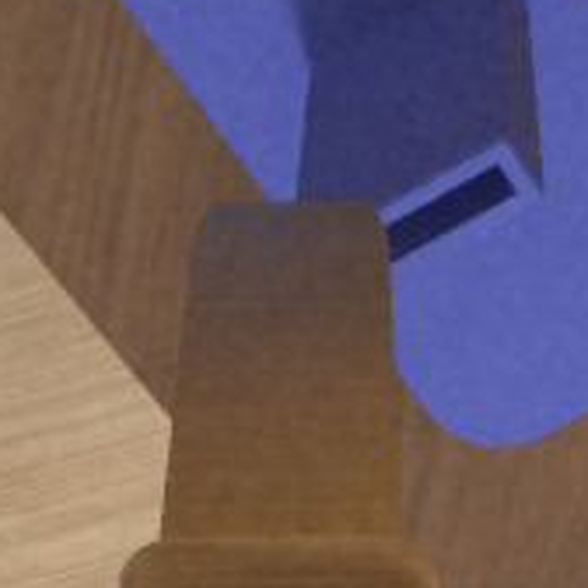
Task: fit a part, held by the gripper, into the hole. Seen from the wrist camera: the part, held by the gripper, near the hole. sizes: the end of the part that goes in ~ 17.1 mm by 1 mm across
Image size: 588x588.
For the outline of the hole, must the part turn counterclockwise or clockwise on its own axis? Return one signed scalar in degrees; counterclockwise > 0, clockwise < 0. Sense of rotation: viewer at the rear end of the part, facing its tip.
32.4

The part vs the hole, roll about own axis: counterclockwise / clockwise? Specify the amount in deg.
32.4 degrees clockwise

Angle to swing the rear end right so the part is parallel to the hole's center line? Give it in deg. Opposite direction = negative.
-2.1

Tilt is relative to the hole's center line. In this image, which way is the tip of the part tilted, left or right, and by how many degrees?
Left, 2.1 degrees

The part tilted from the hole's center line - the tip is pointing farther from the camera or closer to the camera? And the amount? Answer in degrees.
1.4 degrees farther

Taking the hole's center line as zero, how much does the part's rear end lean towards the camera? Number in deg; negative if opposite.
1.4

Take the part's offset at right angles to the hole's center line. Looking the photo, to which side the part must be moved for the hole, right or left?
Right

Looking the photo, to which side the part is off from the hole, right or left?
Left

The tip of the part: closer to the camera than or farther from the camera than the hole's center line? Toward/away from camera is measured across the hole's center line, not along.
closer

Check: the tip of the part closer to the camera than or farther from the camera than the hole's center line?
closer
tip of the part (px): [292, 203]
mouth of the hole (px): [415, 229]
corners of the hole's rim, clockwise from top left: [315, 265], [497, 163], [518, 193], [337, 294]
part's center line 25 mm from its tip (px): [287, 339]
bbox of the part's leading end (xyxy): [213, 199, 371, 206]
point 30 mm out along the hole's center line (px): [413, 406]
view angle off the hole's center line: 28.1 degrees
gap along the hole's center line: 1.1 mm
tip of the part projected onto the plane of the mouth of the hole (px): [293, 197]
